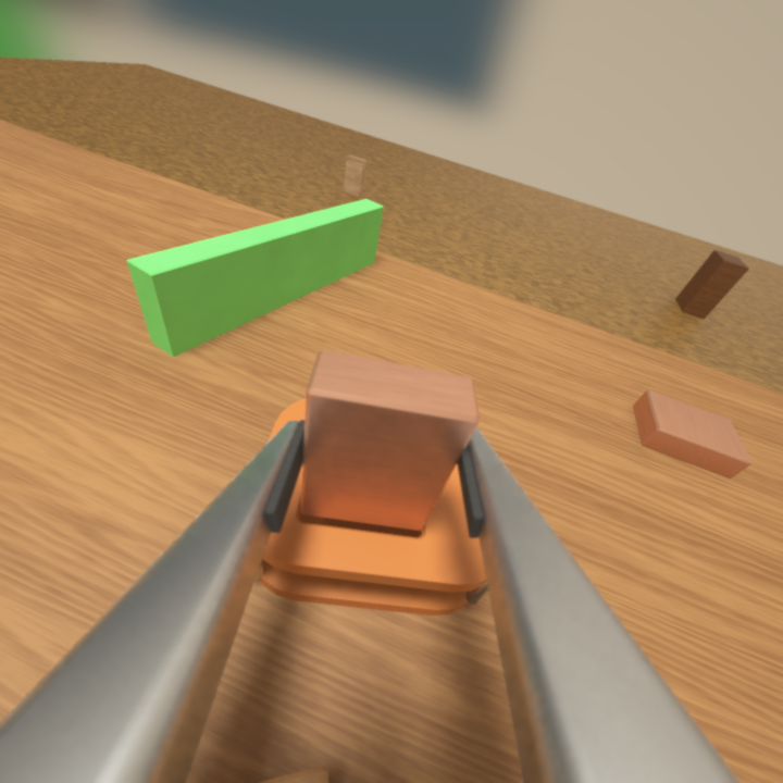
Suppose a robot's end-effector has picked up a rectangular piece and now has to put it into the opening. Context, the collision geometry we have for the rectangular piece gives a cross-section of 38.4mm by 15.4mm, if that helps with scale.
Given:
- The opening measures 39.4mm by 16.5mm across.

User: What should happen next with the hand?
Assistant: It's lined up and straight, so guide it straight in.
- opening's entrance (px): [364, 505]
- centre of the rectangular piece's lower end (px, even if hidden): [364, 502]
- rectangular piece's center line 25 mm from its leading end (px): [377, 455]
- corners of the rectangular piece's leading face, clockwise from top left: [312, 476], [419, 492], [419, 529], [303, 513]
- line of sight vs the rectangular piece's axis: 31°
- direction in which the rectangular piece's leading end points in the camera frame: [-0.20, 0.69, 0.69]
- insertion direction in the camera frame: [-0.20, 0.69, 0.69]
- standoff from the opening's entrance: 1.7 mm
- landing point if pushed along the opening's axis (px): [364, 504]
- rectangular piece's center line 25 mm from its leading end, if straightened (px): [377, 455]
